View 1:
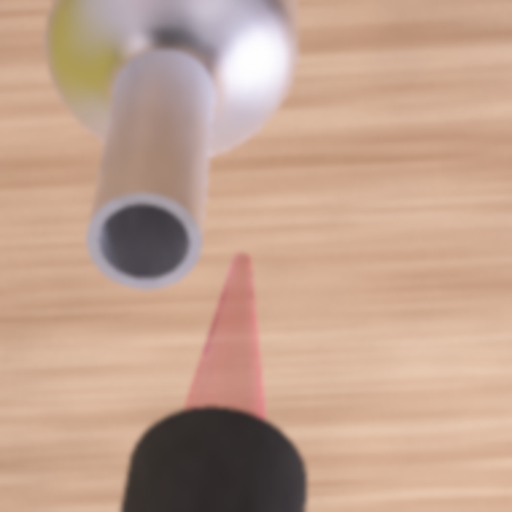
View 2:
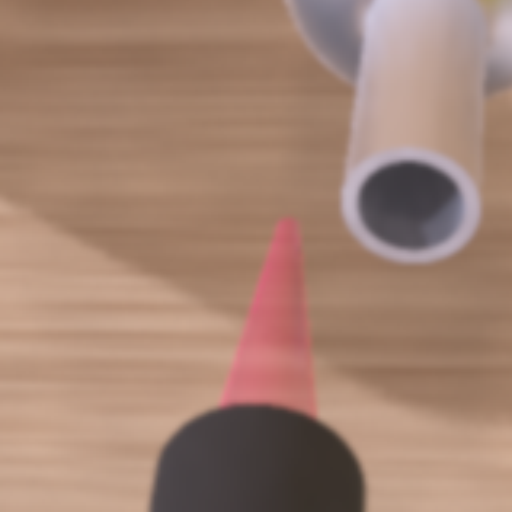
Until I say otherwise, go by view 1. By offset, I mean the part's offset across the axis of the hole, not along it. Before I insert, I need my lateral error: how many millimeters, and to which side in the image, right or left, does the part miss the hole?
12 mm, right
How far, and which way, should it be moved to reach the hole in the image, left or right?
12 mm left
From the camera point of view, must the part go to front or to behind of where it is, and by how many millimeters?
To behind, 2 mm
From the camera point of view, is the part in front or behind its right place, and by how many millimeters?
In front, 2 mm
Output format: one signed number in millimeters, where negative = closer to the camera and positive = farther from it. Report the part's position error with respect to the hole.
-2
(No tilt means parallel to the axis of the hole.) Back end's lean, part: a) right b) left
b
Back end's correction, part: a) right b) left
a
